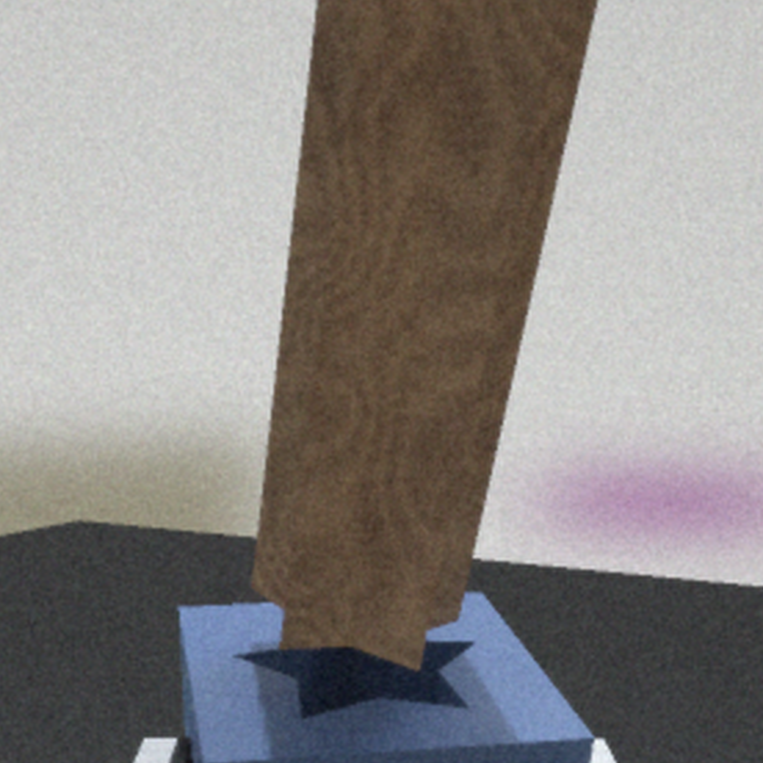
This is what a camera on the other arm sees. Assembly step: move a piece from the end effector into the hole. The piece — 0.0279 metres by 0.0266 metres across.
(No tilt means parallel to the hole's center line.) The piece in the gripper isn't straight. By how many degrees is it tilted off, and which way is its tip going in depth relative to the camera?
3°, tip away from the camera
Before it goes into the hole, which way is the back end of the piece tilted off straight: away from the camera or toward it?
The back end is tilted 3° toward the camera.
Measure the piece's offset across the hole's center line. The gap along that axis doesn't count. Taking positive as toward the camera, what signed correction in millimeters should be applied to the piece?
+5.4 mm
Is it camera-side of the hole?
No.
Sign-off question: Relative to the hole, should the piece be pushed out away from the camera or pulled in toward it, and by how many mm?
In toward the camera, 5.4 mm
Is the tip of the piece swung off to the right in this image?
No.
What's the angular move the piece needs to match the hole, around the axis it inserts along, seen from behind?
13 degrees counterclockwise
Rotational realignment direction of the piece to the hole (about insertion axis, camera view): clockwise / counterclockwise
counterclockwise
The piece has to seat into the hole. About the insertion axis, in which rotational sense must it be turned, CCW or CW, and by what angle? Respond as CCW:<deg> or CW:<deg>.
CCW:13
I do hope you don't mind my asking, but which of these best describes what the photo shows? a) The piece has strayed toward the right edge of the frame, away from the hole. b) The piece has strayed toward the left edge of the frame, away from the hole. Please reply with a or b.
b
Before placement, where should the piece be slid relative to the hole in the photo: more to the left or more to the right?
It should be slid more to the right.
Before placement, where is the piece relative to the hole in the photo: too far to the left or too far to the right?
It's too far to the left.
